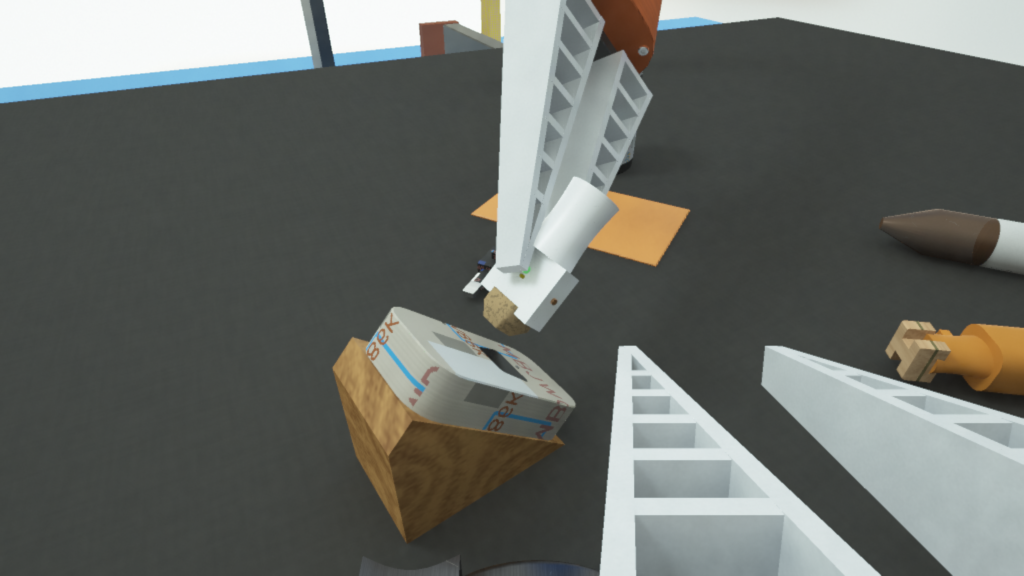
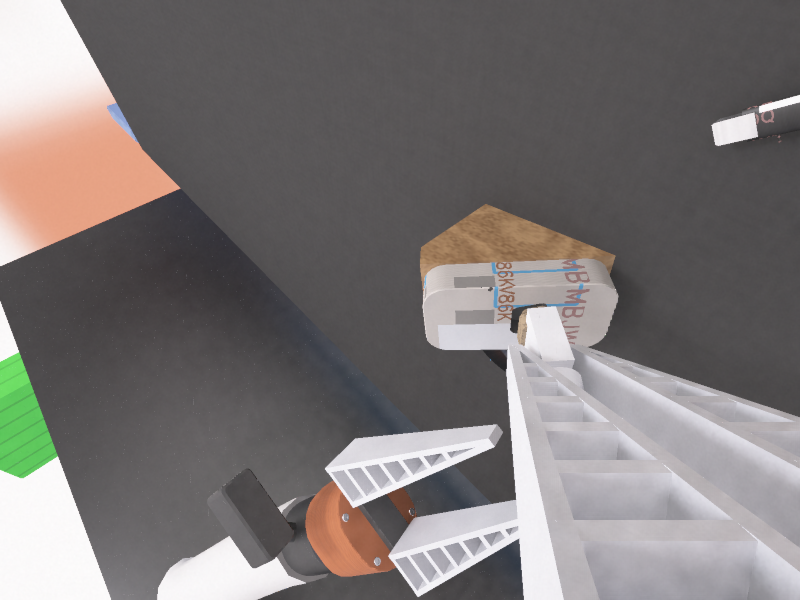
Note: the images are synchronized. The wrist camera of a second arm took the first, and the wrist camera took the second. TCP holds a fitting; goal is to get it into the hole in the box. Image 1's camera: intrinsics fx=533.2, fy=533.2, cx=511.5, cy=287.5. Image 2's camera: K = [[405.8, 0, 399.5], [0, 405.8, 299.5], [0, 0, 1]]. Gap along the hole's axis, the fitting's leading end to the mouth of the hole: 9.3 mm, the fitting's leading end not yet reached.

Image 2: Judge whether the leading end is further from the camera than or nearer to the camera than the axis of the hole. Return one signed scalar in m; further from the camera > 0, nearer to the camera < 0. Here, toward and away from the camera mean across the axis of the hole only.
-0.0122

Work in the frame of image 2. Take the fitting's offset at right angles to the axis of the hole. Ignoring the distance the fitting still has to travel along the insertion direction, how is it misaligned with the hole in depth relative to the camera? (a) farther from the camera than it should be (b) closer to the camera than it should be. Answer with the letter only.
b

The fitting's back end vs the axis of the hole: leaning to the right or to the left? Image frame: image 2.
Right

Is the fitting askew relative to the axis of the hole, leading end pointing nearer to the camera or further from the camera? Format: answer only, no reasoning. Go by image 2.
Nearer

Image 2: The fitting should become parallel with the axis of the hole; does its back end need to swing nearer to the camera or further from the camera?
Nearer

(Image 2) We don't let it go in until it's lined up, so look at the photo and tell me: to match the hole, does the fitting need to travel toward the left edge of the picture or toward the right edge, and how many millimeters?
Toward the left edge, 2.2 mm

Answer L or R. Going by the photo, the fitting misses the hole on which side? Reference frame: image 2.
R
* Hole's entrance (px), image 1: [501, 362]
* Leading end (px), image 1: [495, 324]
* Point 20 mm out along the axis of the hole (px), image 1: [531, 319]
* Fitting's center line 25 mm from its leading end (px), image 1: [534, 274]
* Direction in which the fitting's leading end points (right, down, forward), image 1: [-0.61, 0.79, 0.07]
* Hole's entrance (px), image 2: [527, 320]
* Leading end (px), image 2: [532, 316]
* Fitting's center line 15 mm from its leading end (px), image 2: [540, 345]
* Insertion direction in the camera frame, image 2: [0.08, -0.70, 0.71]
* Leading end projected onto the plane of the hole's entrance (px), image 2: [529, 301]
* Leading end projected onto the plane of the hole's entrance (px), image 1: [482, 344]
